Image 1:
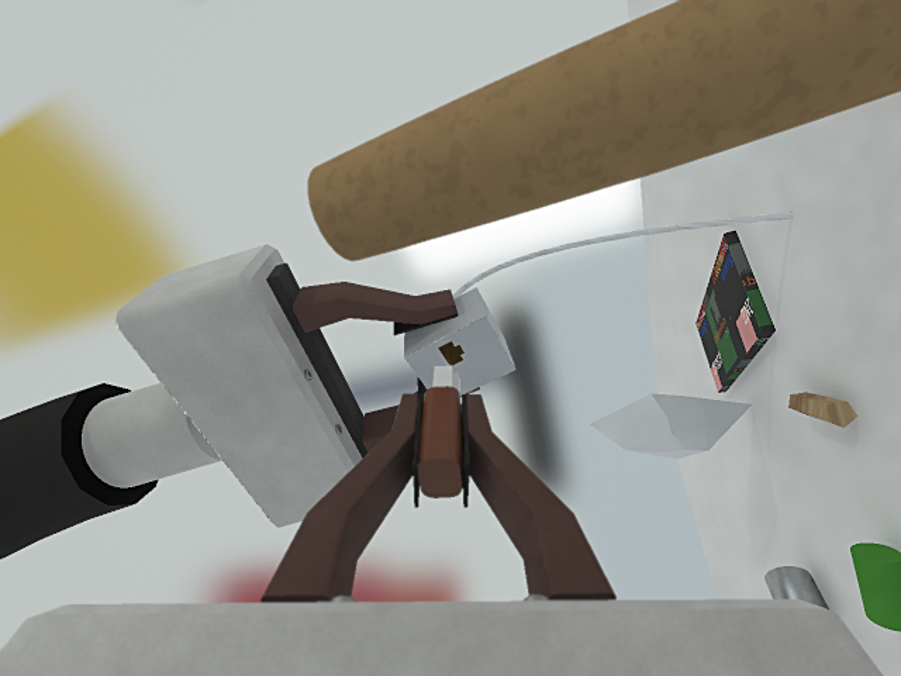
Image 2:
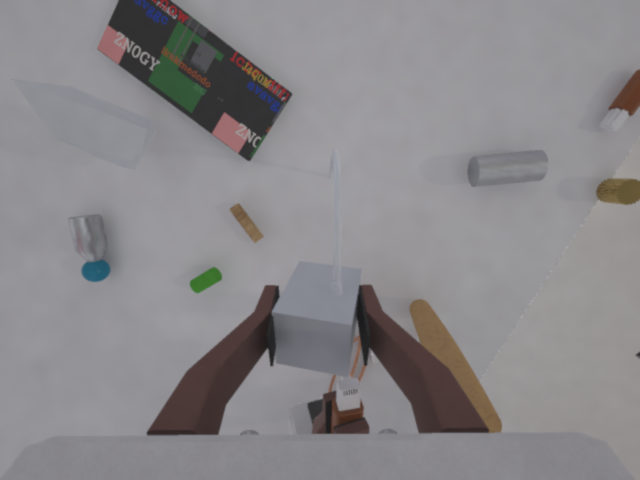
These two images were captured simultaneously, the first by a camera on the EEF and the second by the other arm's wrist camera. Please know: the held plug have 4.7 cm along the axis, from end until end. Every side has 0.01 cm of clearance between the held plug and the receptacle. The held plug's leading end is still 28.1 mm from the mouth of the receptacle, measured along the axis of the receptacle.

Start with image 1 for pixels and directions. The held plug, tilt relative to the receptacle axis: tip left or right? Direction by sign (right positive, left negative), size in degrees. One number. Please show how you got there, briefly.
Tip at (444, 378)
30 mm back along its center line: (441, 435)
If it were straight, that would be at (451, 433)
The difference has a component of 9.3 px left
At about 3.14 px/mm, that's 9.3 / 3.14 = 3.0 mm
Its tail end leans asin(3.0 / 30) = 6° that way, so its tip points right
So: 6
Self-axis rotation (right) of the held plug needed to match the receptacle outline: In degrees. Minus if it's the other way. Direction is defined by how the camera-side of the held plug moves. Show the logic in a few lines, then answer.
Across its tip, its midline runs from (433, 378) to (456, 377)
Matched to the receptacle, that would run from (434, 382) to (455, 373)
So it's rolled about 23° right
So: -23
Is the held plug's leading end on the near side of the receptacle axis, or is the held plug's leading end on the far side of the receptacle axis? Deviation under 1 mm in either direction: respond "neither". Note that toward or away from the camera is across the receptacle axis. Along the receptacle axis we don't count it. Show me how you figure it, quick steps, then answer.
Image 1: tip at (444, 378), receptacle at (451, 354)
Image 2: tip at (348, 383), receptacle at (334, 341)
Let g be the gap along the axis, d the offset away from image 1's camera, and s the offset to the right in image 1
s ≈ -3.9 mm
In image 1 it looks 8.6 mm out along the axis: 0.55 g + 0.84 d + 0.02 s = 8.6
In image 2 it looks 8.8 mm across the axis (right is positive): -0.97 d - 0.24 s = 8.8
Solving: g = 28.2 mm, d = -8.1 mm
So: near side
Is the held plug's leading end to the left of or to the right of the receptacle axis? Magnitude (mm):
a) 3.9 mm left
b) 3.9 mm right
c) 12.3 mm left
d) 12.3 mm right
a
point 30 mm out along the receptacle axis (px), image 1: (457, 396)
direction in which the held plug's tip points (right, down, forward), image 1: [0.01, -0.53, 0.85]
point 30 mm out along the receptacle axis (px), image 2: (332, 382)
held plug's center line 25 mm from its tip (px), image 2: (347, 417)
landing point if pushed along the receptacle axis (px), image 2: (352, 345)
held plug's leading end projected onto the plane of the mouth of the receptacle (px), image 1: (440, 339)
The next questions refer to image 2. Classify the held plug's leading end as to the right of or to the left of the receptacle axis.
right
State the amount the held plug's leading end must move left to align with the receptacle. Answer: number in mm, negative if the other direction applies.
8.9
